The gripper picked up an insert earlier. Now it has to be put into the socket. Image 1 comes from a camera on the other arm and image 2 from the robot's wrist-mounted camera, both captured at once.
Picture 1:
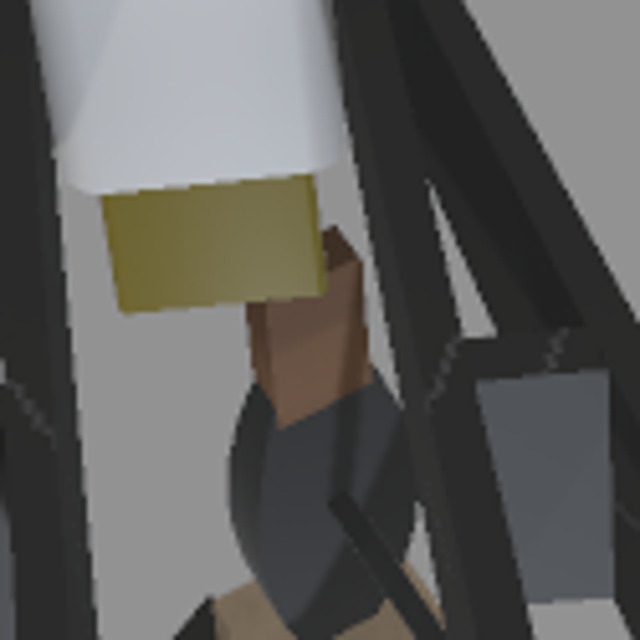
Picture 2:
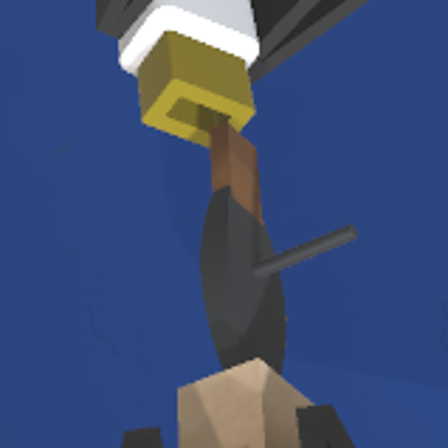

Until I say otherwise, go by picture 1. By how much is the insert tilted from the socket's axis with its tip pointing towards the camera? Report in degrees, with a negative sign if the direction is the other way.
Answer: 6
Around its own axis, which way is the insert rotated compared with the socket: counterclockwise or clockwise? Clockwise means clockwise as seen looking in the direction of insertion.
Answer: Clockwise
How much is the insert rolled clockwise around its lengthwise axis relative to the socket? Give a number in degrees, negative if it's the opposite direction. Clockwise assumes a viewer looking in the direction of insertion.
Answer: 24
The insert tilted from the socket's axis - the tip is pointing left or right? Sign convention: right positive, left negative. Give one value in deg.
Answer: 1
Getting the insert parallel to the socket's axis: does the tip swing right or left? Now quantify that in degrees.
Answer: Left, 1 deg
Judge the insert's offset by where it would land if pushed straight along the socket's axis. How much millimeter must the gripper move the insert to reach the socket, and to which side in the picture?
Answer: 3.6 mm to the left
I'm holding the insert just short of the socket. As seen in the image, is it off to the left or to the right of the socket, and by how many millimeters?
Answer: To the right, 3.6 mm
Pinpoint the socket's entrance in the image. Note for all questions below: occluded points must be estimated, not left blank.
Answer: (215, 248)
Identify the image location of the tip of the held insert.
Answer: (301, 263)
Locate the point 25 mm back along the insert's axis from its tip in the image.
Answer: (332, 581)
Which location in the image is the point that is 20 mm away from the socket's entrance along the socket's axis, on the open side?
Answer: (258, 548)
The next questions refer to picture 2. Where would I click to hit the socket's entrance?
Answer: (198, 116)
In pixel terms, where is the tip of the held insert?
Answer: (232, 138)
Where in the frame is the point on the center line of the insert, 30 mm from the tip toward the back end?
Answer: (252, 416)
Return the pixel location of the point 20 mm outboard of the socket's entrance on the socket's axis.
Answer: (221, 276)
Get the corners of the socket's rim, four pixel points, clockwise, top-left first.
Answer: (180, 96), (231, 116), (216, 135), (164, 115)
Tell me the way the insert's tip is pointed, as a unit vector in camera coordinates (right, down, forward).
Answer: [0.05, -0.72, 0.69]
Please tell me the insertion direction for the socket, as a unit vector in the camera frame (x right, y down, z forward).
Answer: [0.00, -0.66, 0.75]
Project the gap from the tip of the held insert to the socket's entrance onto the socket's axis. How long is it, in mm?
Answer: 1.4 mm
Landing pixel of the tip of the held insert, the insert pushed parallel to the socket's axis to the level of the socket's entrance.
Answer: (231, 128)
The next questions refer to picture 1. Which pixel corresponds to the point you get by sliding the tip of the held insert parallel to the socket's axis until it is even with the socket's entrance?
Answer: (298, 240)
